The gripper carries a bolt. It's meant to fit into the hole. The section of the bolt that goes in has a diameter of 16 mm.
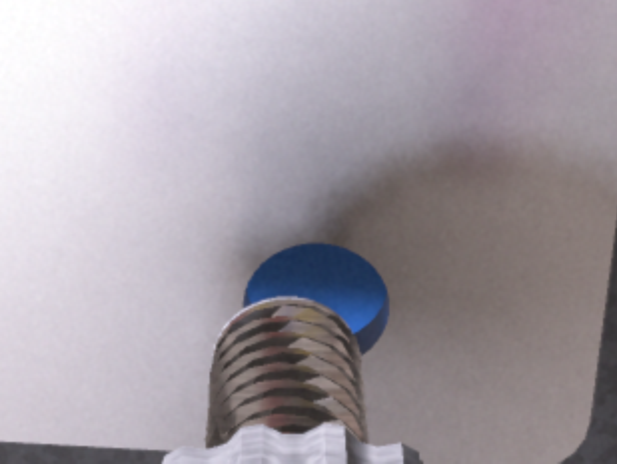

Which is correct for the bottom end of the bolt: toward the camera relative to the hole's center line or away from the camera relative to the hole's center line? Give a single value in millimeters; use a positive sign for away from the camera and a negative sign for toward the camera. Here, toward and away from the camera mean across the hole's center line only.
-1.2

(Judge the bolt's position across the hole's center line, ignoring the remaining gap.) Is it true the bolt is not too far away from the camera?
Yes
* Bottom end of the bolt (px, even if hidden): [285, 357]
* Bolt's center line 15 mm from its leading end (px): [287, 459]
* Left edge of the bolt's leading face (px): [216, 356]
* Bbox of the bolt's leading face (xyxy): [217, 298, 354, 415]
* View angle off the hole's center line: 36°
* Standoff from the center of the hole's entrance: 10.4 mm
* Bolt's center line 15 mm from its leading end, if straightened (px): [280, 460]
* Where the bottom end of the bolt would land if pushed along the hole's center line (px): [289, 296]
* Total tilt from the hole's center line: 3°
